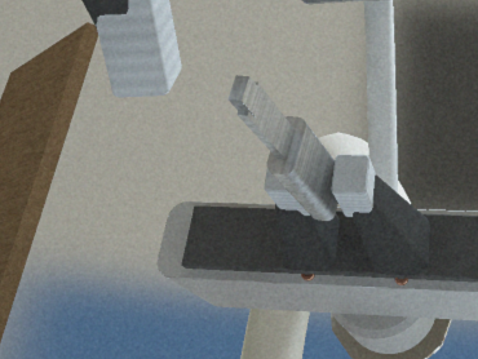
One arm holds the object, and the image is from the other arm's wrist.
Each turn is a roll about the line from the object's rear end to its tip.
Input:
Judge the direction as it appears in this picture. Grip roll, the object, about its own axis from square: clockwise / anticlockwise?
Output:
clockwise
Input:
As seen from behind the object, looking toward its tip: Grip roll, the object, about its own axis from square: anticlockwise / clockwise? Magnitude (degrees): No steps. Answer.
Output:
8° anticlockwise
